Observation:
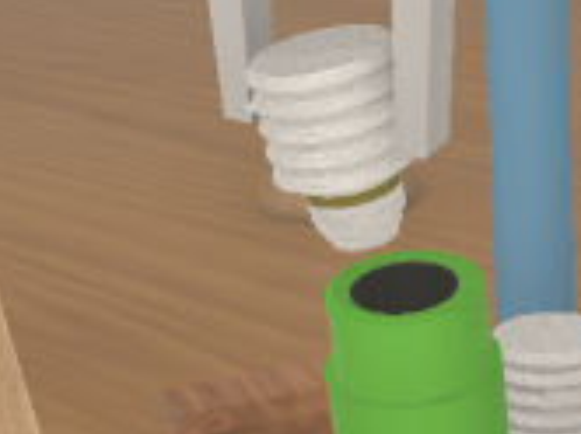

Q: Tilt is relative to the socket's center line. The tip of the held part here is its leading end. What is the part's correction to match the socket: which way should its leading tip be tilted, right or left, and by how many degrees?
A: Left, 6 degrees
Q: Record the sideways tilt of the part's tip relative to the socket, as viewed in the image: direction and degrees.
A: Right, 6°
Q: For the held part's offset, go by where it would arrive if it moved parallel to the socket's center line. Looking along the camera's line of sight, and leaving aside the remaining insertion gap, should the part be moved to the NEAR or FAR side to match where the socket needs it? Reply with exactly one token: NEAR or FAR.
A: NEAR
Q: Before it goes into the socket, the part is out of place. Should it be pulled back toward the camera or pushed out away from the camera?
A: Pulled back
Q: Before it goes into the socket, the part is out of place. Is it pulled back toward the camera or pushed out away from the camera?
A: Pushed out
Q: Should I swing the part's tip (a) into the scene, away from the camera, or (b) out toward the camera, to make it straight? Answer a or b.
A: a
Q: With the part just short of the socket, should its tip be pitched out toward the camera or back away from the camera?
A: Back away from the camera
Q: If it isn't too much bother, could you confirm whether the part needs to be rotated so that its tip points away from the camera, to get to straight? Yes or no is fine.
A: Yes
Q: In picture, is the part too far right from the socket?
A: No
